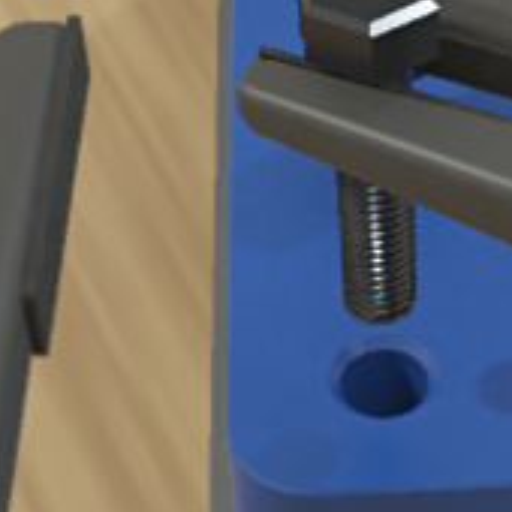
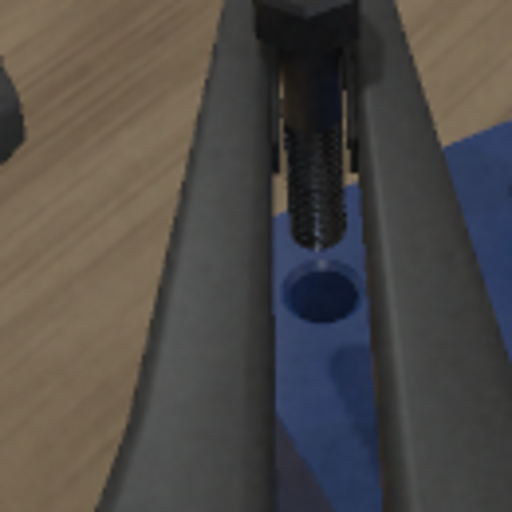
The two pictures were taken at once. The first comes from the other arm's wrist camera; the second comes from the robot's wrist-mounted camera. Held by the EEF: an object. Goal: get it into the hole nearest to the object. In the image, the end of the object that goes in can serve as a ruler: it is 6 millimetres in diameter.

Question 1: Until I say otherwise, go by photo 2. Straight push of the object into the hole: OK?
Yes. It's lined up and straight, so guide it straight in.
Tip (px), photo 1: (379, 299)
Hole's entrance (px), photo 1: (384, 376)
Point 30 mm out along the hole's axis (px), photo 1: (374, 106)
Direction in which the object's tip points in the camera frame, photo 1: [0.00, 0.72, 0.69]
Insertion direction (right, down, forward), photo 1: [0.00, 0.72, 0.69]
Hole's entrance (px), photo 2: (323, 291)
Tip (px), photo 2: (317, 230)
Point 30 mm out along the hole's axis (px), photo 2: (314, 80)
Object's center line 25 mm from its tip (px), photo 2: (309, 43)
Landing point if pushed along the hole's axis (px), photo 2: (320, 291)
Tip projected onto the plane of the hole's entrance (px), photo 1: (382, 379)
